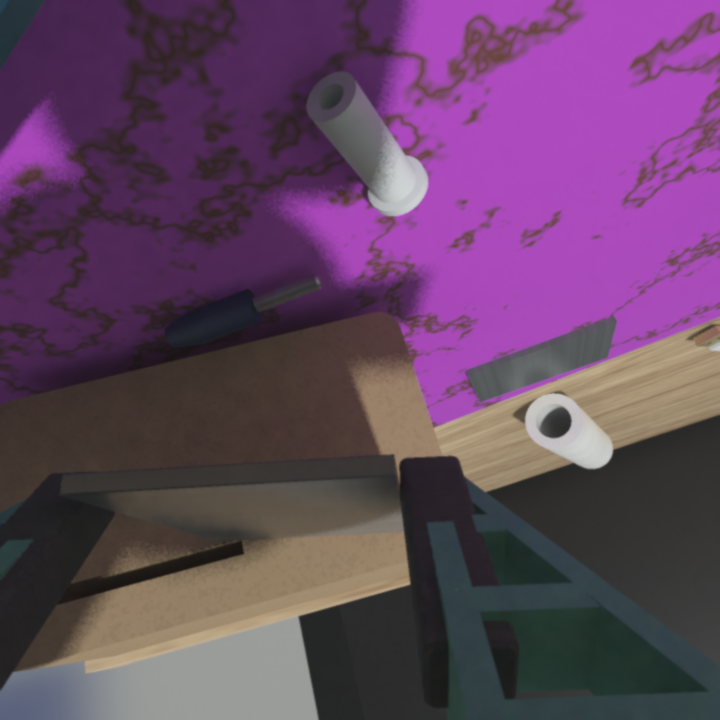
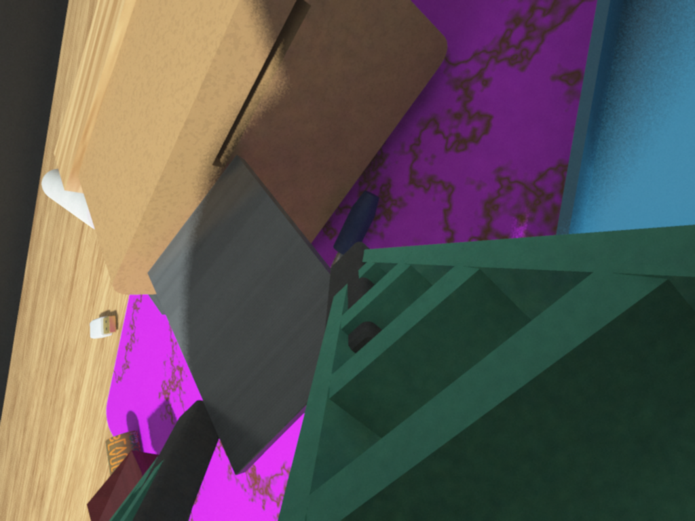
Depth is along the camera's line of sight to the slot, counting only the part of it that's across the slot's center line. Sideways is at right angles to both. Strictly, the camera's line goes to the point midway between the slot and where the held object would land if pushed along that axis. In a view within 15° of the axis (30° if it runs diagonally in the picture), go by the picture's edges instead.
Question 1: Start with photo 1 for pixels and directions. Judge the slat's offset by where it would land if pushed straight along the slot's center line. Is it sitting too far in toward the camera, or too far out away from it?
Too far in toward the camera
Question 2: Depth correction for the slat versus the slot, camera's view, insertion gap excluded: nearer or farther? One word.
farther
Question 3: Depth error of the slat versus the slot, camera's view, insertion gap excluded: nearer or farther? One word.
nearer
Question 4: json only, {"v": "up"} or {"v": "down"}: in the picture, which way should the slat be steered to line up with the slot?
{"v": "down"}
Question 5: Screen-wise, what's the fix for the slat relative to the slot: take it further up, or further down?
Take it further down on the screen.
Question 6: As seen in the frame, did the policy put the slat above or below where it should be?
Above
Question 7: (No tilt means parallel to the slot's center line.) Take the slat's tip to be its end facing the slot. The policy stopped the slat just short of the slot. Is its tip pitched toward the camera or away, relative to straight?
Its tip is pitched toward the camera.
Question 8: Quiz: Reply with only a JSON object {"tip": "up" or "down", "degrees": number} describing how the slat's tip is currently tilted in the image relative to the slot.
{"tip": "up", "degrees": 2.4}
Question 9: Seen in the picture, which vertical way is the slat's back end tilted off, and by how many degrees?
Down, 2.4°
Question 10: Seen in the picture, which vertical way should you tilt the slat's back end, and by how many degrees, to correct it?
Up, 2.4°
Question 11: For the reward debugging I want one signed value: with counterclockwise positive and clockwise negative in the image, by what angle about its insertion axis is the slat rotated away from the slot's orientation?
-12.5°
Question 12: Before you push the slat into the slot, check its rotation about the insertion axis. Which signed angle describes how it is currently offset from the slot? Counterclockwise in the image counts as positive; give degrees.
-12.5°
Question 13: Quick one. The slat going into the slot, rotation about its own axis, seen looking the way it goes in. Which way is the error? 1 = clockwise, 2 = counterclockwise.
1
